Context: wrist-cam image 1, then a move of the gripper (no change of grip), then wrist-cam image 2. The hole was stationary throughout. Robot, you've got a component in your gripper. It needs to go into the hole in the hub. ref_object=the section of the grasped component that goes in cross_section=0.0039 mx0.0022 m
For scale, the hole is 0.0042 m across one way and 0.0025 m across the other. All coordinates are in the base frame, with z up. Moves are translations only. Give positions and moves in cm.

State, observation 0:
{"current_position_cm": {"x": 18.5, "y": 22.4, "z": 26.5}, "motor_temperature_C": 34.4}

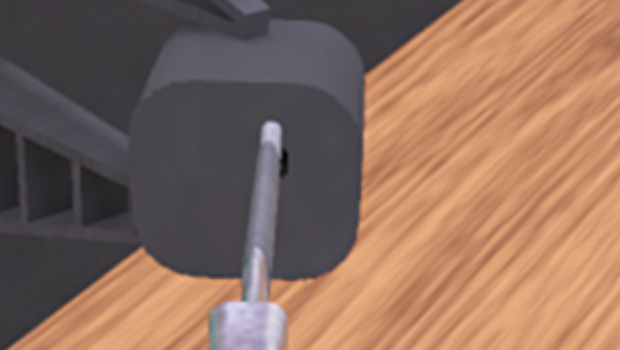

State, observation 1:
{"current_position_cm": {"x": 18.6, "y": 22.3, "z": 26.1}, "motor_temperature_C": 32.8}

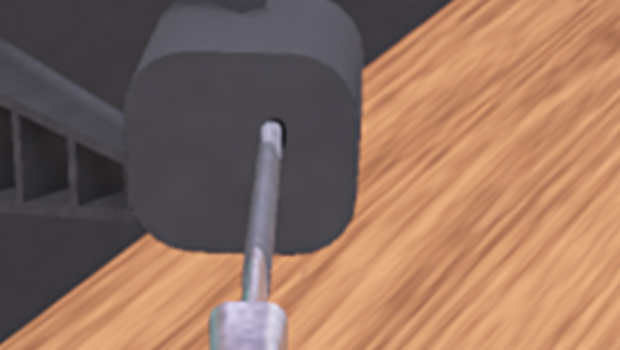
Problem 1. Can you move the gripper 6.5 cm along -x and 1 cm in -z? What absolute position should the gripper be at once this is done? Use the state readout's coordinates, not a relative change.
{"x": 12.1, "y": 22.3, "z": 25.1}
